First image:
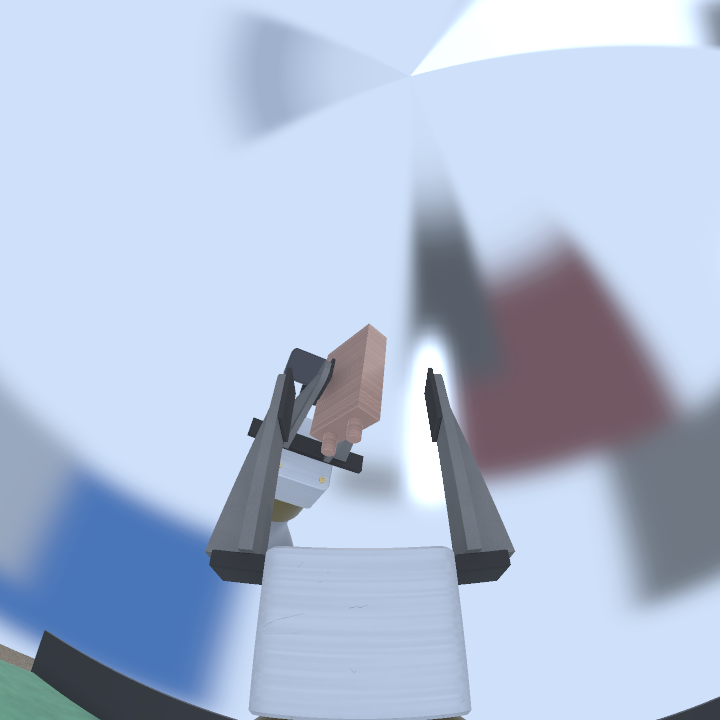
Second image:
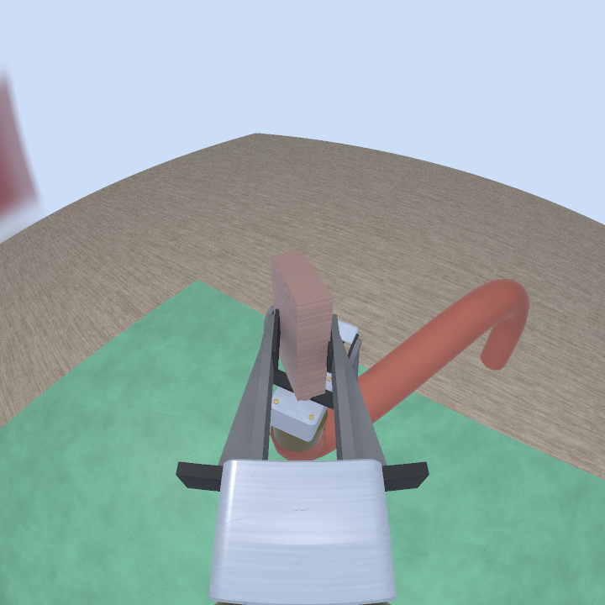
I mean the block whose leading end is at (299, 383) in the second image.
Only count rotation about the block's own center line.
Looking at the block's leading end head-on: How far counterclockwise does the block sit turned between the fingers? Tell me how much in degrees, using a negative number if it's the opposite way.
-19.4

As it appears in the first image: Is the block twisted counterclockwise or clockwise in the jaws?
clockwise

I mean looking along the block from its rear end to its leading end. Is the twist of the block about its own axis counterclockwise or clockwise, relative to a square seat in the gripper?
counterclockwise

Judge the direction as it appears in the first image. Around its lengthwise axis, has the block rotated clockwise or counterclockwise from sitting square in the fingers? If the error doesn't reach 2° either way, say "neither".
clockwise
